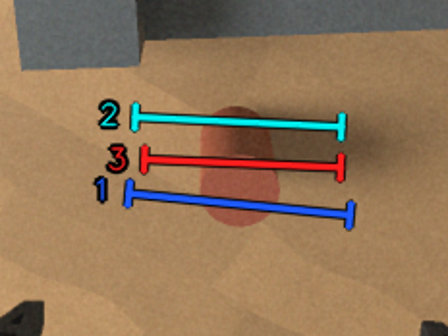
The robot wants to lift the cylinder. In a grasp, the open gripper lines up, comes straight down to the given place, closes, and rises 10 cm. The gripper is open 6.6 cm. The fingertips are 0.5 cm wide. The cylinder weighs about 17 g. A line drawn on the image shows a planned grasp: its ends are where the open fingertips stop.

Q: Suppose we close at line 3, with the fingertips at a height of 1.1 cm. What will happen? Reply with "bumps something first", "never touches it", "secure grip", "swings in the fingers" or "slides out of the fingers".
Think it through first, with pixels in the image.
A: Open fingertips: (144, 159) and (340, 167)
Way in: clear.
The fingers overlap it by 3.0 cm from their tips.
Width at the pads: 2.3 cm
Once gripped, the pads press on it head-on.
Weight: about 17 g
Center of mass: (237, 163), 0.4 cm horizontally from the middle of where it's gripped
The pads can hold that.
Answer: secure grip
